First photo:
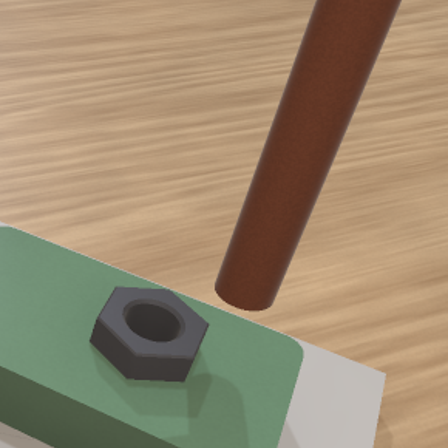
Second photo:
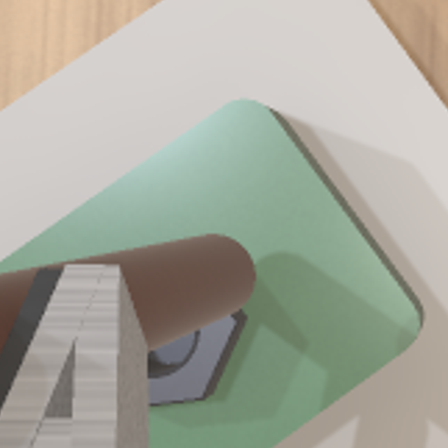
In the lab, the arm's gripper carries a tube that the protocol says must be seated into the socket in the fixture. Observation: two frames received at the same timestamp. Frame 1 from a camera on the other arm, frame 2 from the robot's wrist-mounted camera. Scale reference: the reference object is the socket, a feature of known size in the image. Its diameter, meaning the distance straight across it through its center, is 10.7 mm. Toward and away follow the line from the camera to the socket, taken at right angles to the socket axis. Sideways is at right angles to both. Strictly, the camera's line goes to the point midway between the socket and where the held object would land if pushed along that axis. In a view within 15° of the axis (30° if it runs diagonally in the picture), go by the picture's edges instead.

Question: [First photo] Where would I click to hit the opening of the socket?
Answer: x=153, y=319
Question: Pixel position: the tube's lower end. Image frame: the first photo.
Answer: x=244, y=291
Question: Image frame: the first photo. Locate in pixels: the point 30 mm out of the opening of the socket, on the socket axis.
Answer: x=203, y=191
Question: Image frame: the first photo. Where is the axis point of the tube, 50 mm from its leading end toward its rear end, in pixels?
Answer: x=352, y=15
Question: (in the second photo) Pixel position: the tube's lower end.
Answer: x=212, y=276
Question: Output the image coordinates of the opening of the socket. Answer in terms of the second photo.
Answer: x=151, y=331
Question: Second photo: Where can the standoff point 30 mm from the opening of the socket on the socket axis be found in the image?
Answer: x=88, y=354
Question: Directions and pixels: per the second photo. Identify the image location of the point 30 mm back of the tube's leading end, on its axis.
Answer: x=143, y=298
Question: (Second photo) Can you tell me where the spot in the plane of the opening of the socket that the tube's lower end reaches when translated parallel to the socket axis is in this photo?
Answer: x=231, y=271
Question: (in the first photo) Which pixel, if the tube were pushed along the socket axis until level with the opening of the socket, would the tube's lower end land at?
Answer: x=218, y=345
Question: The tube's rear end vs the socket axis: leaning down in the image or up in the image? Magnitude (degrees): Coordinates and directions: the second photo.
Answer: down, 2°
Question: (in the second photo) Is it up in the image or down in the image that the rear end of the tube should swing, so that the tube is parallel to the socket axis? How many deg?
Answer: up, 2°
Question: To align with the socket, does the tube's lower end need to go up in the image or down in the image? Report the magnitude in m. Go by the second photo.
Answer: down, 0.0076 m
